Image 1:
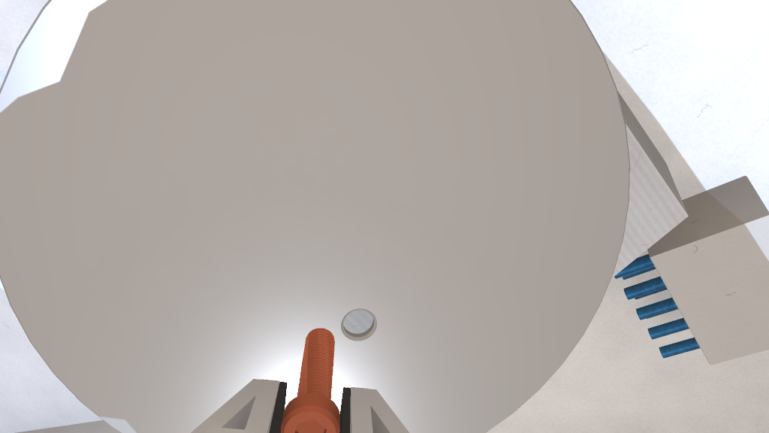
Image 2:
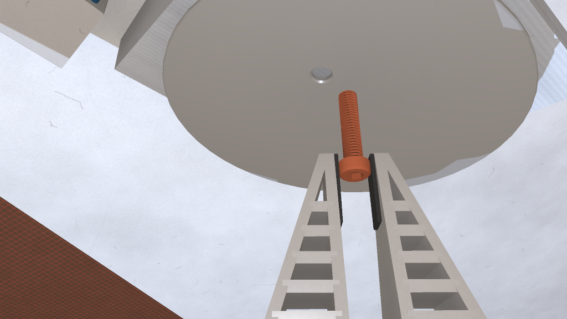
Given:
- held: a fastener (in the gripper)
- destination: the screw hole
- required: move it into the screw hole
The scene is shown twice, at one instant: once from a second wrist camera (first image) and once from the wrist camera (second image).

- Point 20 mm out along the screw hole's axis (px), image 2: (316, 136)
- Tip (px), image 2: (347, 95)

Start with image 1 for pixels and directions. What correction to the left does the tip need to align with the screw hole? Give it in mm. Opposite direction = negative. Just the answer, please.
-7.1

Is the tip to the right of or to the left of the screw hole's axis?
Left

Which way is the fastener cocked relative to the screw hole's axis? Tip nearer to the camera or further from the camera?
Further
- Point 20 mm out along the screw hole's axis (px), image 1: (374, 390)
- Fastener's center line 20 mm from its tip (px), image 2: (353, 160)
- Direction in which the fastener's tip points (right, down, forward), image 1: [-0.05, -0.31, 0.95]
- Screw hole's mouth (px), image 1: (359, 324)
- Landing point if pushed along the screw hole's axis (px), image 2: (348, 77)

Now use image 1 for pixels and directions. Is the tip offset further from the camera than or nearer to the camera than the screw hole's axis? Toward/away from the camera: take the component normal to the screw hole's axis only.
Nearer

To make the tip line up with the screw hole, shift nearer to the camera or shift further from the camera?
Further
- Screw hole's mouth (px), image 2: (321, 75)
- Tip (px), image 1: (320, 340)
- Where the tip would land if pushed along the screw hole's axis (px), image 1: (318, 322)
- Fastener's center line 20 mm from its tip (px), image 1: (312, 413)

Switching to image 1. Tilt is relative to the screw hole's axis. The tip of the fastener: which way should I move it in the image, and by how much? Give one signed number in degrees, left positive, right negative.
6°

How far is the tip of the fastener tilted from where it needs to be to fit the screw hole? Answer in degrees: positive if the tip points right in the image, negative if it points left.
+6°
